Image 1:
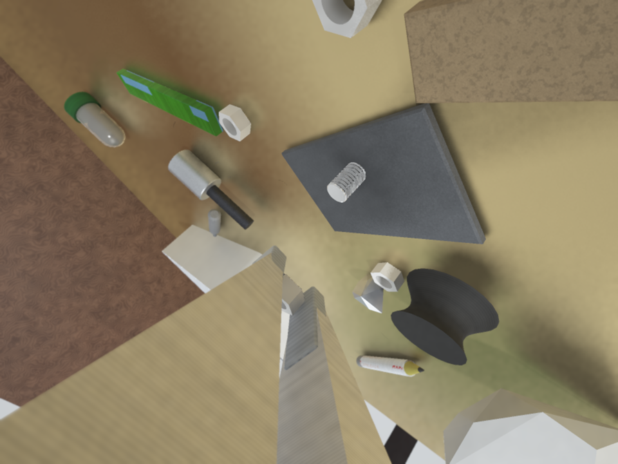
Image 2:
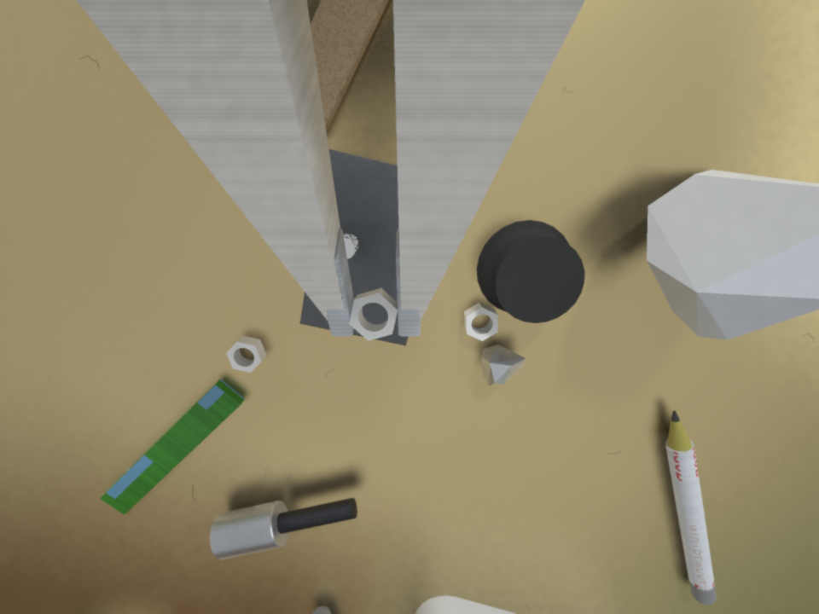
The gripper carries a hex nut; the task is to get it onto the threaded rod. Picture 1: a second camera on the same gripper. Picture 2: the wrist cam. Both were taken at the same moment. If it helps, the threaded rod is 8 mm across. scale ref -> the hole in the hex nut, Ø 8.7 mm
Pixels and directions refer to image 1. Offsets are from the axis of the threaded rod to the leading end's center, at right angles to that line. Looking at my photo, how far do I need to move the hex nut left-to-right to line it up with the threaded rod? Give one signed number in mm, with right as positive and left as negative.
-9 mm
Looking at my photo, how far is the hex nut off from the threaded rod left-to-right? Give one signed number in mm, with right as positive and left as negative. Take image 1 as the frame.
+9 mm
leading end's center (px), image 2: [376, 310]
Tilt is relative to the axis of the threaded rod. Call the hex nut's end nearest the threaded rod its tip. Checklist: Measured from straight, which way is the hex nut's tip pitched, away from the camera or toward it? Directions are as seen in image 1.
The tip is pitched 4° away from the camera.
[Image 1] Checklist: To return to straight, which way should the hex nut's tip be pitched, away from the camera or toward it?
The tip should be pitched 4° toward the camera.
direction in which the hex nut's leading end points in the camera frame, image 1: [0.64, -0.63, 0.44]
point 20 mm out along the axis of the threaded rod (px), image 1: [296, 235]
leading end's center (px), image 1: [290, 285]
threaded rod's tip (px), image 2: [344, 249]
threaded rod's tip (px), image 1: [336, 193]
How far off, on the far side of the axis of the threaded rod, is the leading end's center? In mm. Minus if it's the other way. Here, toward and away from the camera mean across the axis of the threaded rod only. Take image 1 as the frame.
17
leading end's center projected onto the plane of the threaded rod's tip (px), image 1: [340, 228]
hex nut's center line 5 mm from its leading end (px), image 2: [374, 315]
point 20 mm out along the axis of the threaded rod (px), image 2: [334, 260]
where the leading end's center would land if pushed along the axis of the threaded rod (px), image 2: [381, 285]
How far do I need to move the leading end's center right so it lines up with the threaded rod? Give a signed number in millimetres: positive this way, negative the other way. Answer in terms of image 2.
-13
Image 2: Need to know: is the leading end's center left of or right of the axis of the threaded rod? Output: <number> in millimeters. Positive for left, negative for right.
-13
